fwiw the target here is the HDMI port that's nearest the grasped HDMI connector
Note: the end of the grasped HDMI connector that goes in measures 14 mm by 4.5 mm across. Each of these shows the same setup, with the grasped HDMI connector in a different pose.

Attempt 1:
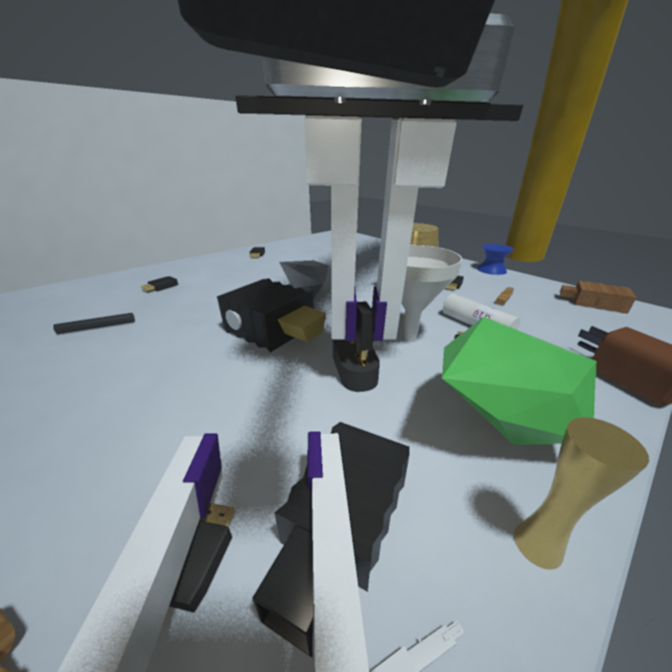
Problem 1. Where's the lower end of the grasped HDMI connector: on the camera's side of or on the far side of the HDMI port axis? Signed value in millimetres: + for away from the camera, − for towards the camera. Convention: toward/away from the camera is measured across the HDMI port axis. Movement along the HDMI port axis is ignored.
-0.1
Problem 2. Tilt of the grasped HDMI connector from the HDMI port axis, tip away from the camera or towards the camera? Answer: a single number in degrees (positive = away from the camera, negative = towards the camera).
0
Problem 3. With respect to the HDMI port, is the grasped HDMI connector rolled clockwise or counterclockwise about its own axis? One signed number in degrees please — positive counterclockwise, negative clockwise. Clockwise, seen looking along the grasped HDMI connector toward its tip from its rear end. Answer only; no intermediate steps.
0

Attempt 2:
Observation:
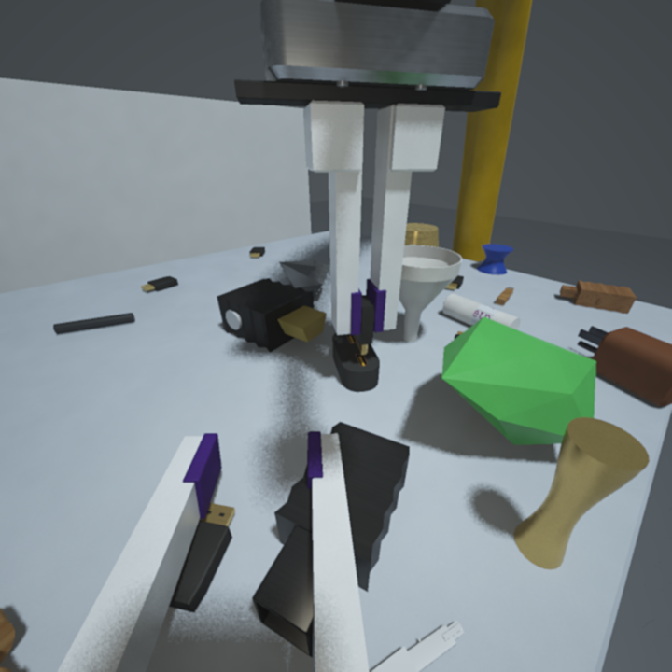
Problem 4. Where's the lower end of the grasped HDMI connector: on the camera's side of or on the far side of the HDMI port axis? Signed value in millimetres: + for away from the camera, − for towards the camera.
0.0
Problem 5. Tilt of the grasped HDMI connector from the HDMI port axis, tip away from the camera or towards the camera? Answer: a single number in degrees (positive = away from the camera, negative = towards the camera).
0
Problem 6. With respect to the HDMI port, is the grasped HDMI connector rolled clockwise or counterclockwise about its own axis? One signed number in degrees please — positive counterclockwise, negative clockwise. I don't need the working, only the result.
0

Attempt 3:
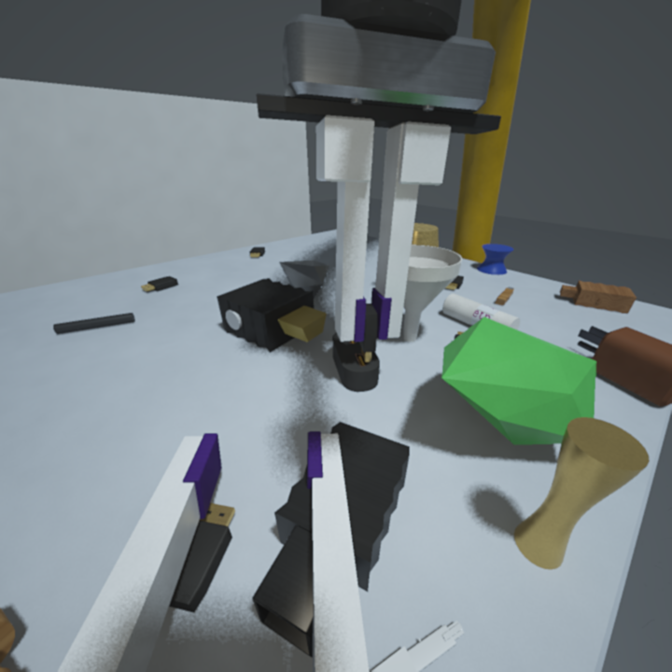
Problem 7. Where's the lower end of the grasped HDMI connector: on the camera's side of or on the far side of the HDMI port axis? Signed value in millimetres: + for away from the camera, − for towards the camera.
-0.3
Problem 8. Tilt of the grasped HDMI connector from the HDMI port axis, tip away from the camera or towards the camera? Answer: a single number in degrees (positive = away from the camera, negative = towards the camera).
-2
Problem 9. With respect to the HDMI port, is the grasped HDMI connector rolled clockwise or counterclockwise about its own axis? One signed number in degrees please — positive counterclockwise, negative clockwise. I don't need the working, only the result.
-4

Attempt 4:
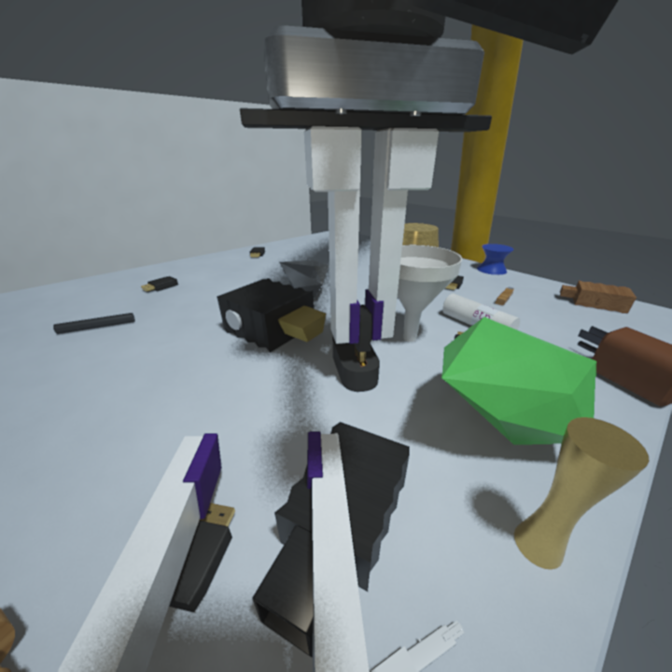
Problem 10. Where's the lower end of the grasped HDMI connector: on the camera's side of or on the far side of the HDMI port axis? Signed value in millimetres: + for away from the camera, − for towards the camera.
+2.4
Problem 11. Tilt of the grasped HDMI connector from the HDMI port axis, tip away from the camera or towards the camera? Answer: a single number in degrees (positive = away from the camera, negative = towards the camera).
-4
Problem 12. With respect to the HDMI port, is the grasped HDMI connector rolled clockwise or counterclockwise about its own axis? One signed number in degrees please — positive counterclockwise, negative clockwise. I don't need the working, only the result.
0

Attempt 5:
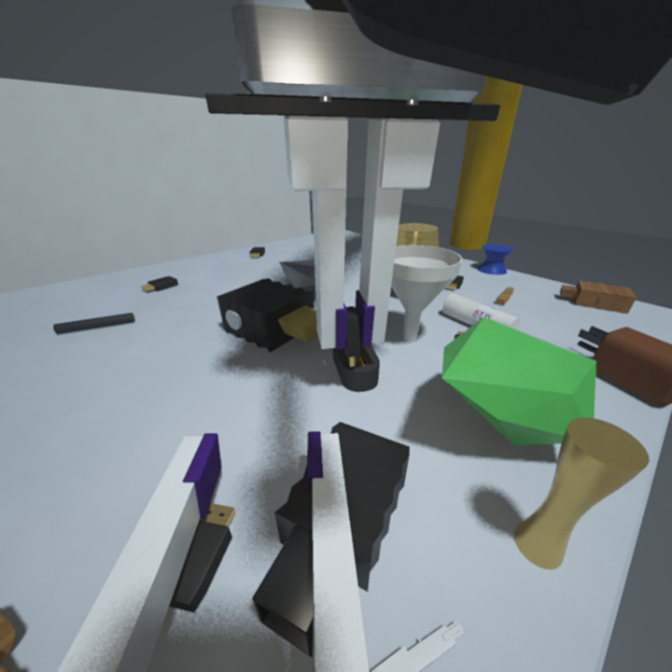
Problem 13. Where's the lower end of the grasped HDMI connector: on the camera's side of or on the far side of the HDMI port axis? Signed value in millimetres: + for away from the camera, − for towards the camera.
-6.9
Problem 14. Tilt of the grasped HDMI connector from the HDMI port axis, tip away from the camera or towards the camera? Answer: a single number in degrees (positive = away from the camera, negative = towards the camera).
+1
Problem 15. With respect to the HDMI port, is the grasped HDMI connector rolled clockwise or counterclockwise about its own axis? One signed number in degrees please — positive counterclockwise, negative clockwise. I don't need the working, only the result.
-6

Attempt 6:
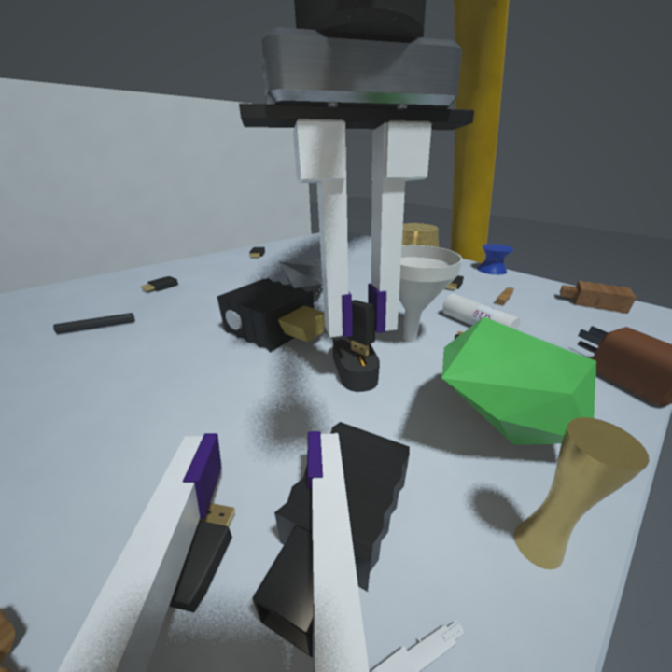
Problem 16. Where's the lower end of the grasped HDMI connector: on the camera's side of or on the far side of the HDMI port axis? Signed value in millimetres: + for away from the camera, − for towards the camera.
+4.2
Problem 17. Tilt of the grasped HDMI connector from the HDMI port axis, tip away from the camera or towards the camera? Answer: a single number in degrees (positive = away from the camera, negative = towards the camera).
-6
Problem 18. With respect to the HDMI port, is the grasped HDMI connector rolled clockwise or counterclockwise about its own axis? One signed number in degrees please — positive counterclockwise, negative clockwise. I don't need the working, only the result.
+32

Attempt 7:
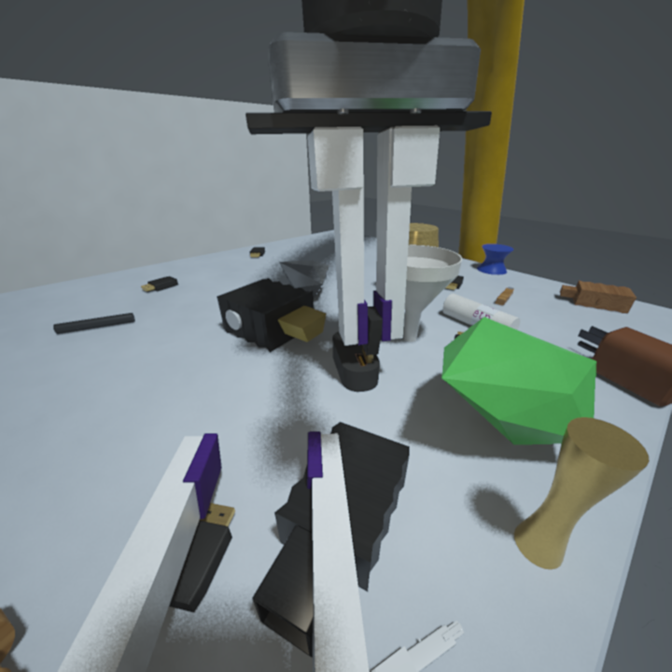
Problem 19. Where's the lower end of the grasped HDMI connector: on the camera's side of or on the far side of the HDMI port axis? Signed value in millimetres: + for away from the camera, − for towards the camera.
+2.7
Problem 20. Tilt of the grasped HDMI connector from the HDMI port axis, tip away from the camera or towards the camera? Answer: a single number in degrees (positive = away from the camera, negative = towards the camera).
+4
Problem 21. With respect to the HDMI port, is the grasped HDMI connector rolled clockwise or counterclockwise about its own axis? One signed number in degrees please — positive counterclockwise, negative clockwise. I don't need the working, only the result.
0

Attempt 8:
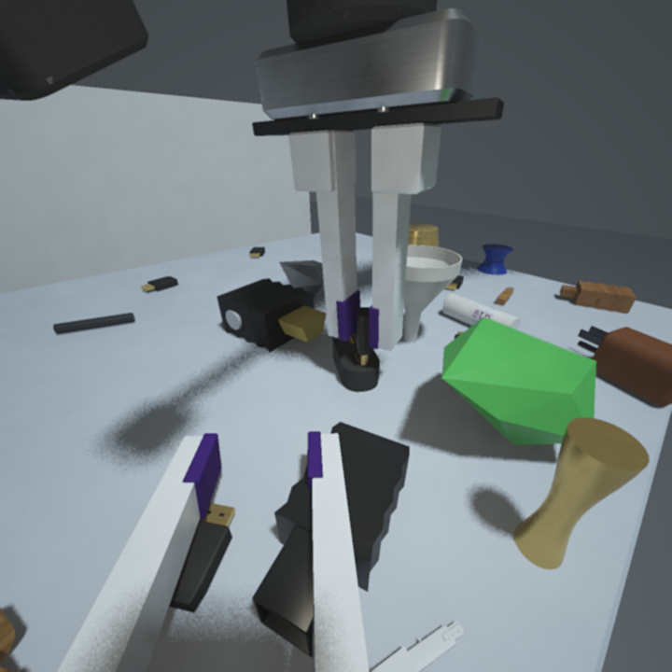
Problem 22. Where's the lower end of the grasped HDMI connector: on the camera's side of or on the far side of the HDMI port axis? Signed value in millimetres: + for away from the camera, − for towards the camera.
-1.0
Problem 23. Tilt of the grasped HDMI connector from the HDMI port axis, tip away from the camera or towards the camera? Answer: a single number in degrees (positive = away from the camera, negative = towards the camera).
-4
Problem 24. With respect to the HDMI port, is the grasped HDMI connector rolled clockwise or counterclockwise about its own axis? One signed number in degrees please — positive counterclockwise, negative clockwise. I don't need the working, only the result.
-10
